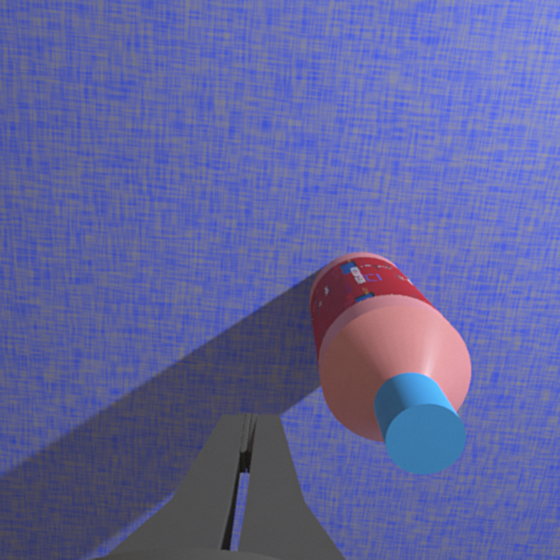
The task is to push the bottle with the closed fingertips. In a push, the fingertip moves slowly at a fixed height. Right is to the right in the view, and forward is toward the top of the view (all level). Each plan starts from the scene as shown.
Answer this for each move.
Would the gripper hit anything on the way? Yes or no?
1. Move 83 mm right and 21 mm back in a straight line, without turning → No
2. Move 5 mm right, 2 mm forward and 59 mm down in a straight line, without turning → No
